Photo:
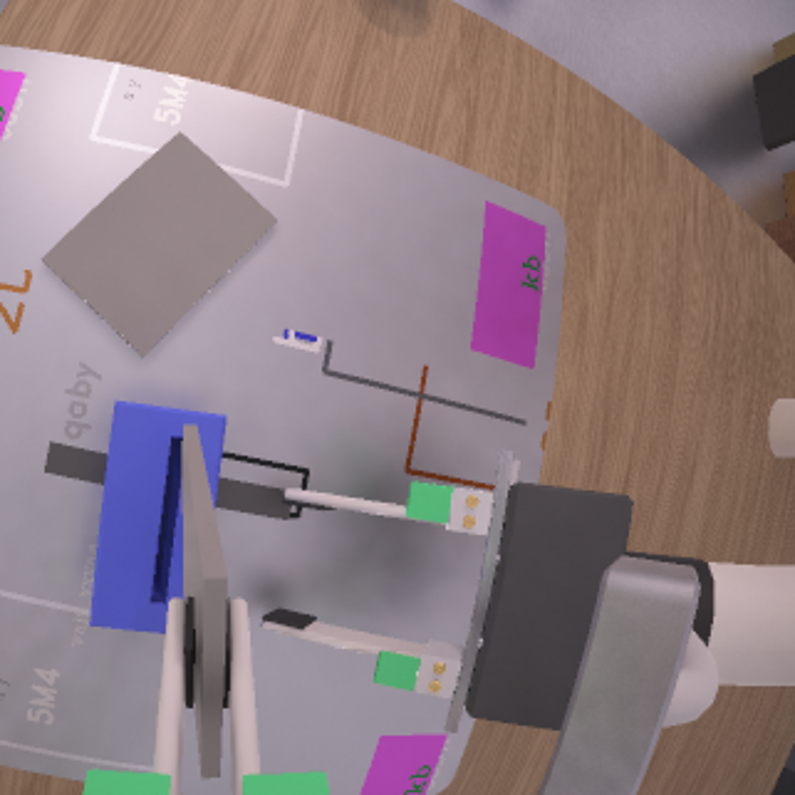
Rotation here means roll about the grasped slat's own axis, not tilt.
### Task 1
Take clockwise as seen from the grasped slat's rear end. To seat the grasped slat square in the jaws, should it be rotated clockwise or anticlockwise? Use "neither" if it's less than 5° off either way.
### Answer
neither
